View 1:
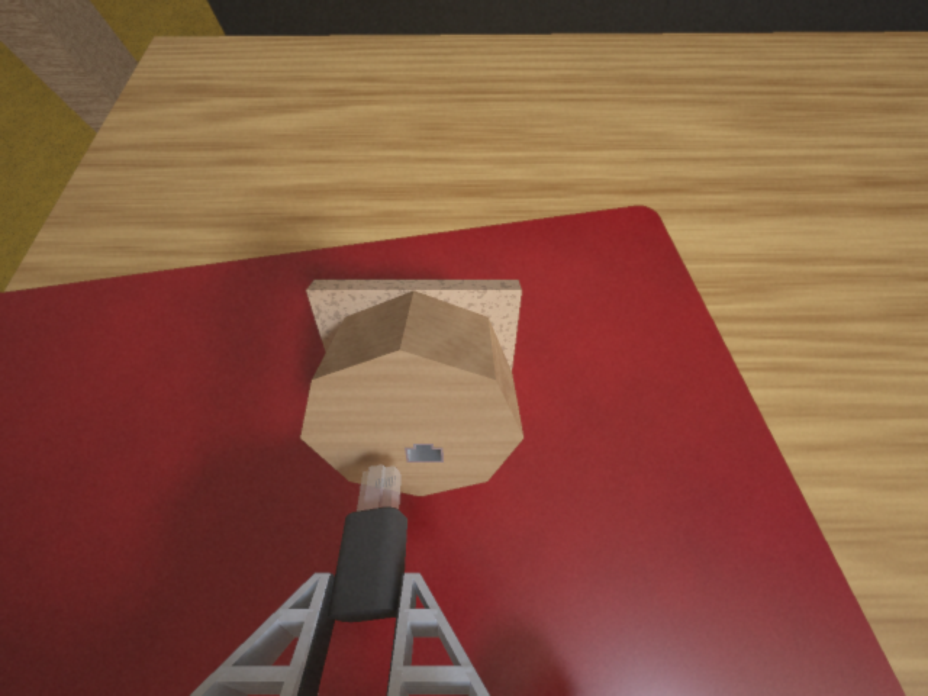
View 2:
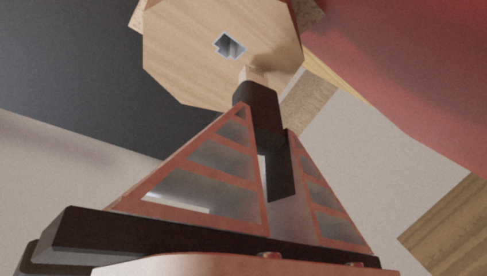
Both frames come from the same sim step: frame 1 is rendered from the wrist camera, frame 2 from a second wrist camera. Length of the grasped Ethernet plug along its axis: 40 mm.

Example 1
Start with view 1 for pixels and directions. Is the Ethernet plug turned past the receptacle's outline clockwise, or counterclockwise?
counterclockwise

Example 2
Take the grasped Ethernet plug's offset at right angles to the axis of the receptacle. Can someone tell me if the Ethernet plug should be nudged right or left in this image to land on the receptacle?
It should be nudged right.

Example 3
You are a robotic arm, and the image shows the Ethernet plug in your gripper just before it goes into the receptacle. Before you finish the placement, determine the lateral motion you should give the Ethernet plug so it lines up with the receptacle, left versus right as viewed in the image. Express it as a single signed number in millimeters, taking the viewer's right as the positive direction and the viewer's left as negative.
+14.1 mm

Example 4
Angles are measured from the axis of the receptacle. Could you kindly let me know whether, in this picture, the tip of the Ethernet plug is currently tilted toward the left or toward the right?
The tip is tilted toward the left.

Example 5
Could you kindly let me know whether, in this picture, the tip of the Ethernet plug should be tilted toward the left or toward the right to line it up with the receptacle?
The tip should be tilted toward the right.

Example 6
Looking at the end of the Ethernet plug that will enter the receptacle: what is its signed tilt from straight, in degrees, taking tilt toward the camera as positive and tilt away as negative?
5°
